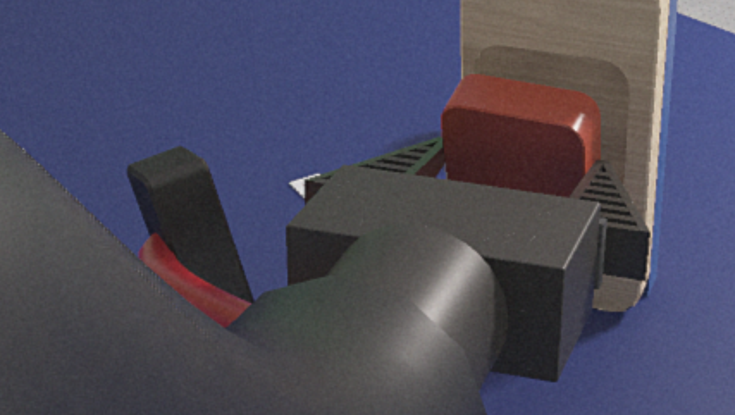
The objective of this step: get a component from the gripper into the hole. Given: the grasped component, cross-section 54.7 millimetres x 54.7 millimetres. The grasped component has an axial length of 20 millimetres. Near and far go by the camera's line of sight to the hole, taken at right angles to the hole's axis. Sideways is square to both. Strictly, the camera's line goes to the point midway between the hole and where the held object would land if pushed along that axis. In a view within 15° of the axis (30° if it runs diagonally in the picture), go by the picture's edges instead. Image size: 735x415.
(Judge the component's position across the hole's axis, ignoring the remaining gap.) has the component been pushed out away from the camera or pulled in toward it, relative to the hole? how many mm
pushed out away from the camera, 5.7 mm

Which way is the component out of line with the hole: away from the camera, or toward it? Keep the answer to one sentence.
It is out of line away from the camera.

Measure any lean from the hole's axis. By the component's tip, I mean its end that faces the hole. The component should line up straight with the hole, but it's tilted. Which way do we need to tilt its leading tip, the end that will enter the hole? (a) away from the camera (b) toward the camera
a

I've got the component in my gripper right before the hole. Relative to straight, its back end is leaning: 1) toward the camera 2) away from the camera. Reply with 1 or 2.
2

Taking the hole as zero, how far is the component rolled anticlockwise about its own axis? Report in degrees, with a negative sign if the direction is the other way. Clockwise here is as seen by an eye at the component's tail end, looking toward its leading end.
0
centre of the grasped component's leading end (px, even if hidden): (531, 141)
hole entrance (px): (549, 125)
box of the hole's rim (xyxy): [473, 41, 631, 206]
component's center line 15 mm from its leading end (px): (518, 166)
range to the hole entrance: 60.6 cm
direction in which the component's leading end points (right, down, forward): [0.32, -0.72, 0.62]
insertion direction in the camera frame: [0.28, -0.60, 0.75]
